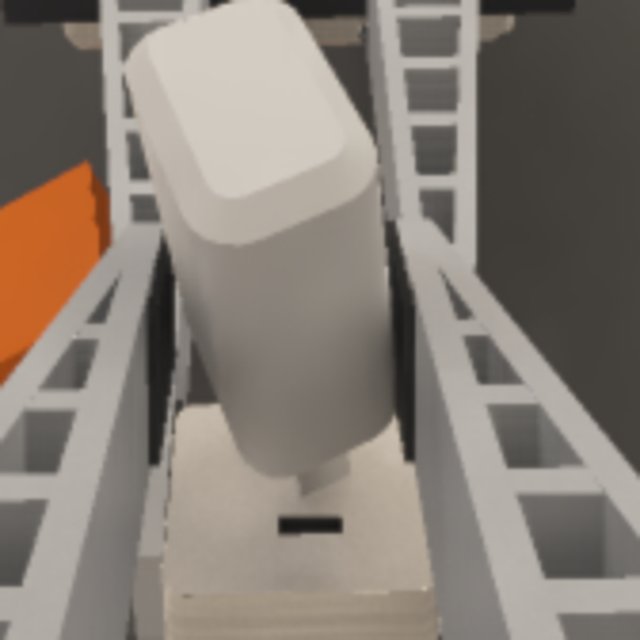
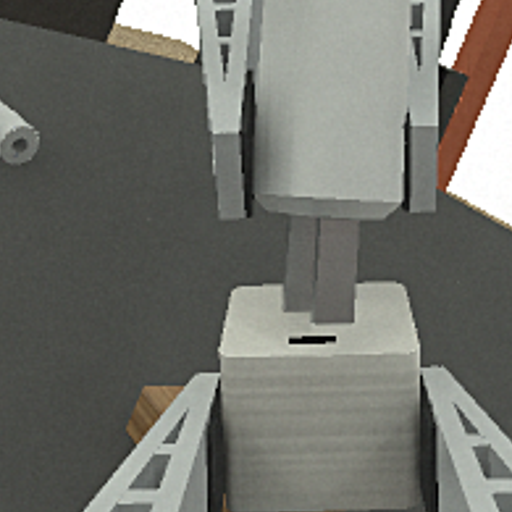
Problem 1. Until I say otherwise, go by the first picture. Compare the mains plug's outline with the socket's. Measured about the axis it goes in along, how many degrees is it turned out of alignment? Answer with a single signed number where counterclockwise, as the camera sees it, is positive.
+21 degrees
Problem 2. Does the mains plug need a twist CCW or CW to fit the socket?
It needs a 21° twist CW.
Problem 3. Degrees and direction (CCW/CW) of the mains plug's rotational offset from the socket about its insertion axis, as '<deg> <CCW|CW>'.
21 CCW
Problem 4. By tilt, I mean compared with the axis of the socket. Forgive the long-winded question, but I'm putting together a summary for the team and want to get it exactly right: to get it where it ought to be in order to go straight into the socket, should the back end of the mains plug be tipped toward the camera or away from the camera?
Away
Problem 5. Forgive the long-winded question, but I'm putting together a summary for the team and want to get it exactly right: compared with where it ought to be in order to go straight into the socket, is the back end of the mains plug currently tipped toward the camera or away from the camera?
Toward
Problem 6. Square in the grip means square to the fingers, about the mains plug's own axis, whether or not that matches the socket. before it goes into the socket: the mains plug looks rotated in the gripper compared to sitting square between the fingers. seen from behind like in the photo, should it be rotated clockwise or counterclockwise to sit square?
clockwise
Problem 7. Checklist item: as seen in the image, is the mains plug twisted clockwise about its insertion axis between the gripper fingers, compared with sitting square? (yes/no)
No
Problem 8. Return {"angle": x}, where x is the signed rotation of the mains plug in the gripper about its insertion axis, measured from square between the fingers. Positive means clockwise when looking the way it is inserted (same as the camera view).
{"angle": -22}
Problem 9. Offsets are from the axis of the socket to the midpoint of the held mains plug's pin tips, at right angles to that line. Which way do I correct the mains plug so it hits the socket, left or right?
right
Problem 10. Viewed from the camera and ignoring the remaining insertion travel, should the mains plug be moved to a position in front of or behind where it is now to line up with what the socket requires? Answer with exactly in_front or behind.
in_front
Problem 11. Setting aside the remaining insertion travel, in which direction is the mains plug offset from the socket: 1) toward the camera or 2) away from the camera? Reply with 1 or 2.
2
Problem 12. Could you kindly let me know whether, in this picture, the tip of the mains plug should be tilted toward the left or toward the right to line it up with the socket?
The tip should be tilted toward the left.
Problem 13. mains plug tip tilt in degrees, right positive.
5
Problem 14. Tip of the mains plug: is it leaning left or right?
Right.
